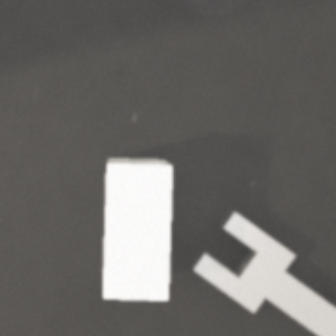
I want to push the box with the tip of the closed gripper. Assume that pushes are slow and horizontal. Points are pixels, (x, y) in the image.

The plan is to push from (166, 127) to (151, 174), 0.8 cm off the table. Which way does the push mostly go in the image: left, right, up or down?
down

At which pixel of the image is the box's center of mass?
(136, 223)

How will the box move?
It slides along with almost no turn.
